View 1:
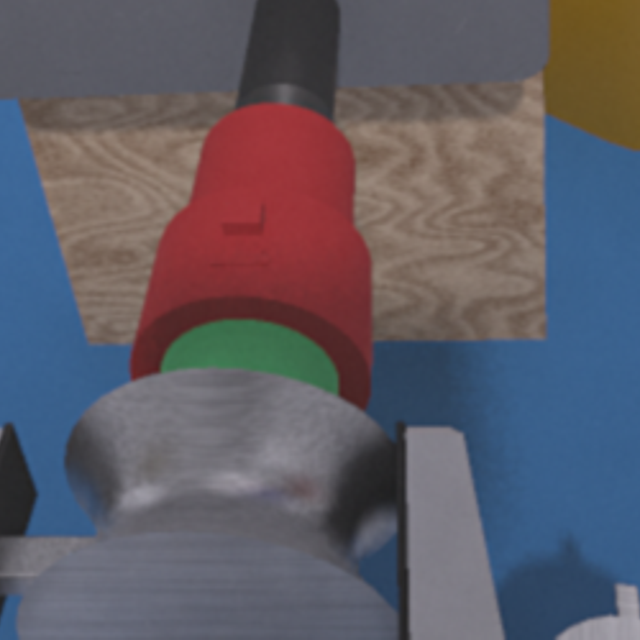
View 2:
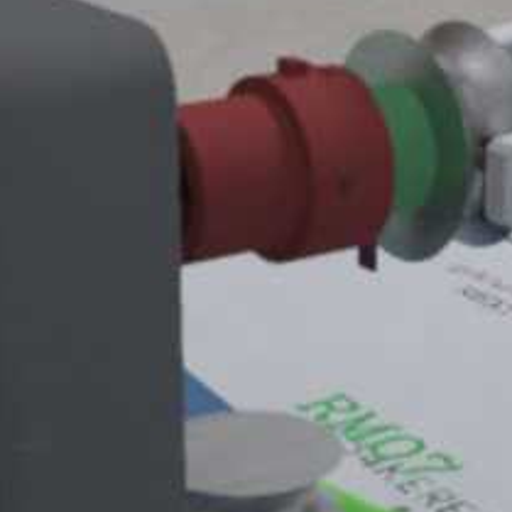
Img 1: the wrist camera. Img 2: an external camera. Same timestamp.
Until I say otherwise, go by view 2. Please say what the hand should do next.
It's lined up and straight, so guide it straight on.
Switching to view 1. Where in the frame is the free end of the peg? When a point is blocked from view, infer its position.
(281, 133)
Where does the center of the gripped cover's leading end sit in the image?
(278, 161)
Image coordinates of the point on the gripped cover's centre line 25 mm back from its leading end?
(256, 327)
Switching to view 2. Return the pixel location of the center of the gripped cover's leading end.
(165, 187)
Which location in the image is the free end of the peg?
(132, 193)
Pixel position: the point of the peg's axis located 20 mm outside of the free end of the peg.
(251, 172)
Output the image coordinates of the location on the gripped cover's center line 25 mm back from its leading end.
(308, 162)
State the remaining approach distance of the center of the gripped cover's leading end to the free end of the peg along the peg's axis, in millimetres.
5 mm
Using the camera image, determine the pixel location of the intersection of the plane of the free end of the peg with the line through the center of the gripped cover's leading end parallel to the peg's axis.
(132, 193)
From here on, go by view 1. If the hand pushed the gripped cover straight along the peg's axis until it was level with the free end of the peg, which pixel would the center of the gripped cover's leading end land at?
(281, 133)
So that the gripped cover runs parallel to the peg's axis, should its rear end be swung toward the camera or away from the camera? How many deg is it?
0.0°
